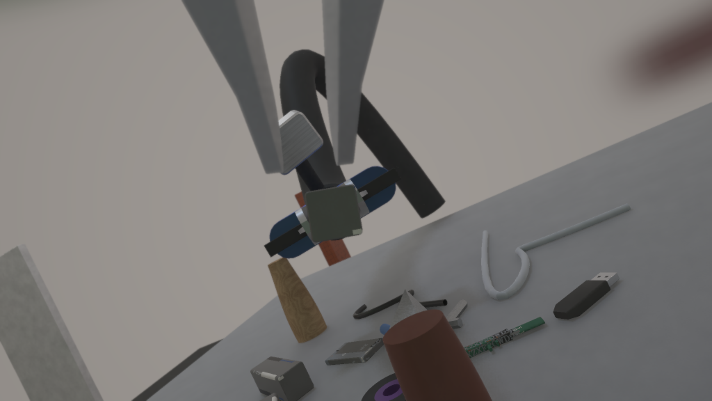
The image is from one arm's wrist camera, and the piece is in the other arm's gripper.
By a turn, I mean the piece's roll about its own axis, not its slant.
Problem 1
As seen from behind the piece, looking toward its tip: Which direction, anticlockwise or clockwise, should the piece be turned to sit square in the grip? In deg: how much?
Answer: clockwise, 21.1°

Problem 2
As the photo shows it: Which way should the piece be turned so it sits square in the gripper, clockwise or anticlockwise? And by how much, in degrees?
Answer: anticlockwise, 21.1°
